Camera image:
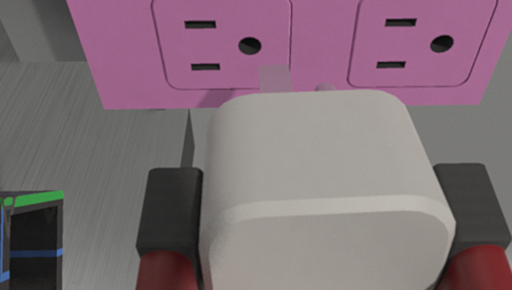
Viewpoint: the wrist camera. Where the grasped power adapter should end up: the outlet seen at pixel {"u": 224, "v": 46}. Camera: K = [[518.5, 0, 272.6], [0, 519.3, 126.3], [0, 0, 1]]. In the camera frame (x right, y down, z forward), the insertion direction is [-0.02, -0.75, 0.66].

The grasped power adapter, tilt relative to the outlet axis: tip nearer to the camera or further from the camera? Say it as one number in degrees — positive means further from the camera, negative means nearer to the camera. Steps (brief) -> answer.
Tip at (297, 91)
30 mm back along its center line: (314, 193)
If it were straight, that would be at (306, 211)
The difference has a component of 15.9 px nearer to the camera
At about 3.25 px/mm, that's 15.9 / 3.25 = 4.9 mm
Its rear end leans asin(4.9 / 30) = 9° that way, so its tip points further from the camera
Answer: 9

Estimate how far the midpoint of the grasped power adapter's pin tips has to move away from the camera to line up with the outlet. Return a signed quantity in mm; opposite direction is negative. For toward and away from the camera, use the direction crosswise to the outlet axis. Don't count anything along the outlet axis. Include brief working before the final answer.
Tip at (297, 91), outlet at (224, 46)
Gap along the axis ≈ 15.8 mm
Pushed straight in, it lands at (293, 44)
Its miss has a component of 2.2 px nearer to the camera
Scale that way ≈ 3.33 px/mm
Offset = 2.2 / 3.33 = 0.7 mm
Answer: 0.7

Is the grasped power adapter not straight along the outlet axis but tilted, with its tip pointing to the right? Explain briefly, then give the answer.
Tip at (297, 91)
30 mm back along its center line: (314, 193)
If it were straight, that would be at (306, 211)
The difference has a component of 6.3 px to the right
At about 5.77 px/mm, that's 6.3 / 5.77 = 1.1 mm
Its rear end leans asin(1.1 / 30) = 2° that way, so its tip points to the left
Answer: No
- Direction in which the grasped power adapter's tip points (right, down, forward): [-0.06, -0.63, 0.78]
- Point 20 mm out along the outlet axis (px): (221, 107)
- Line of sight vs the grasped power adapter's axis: 36°
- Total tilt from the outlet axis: 10°
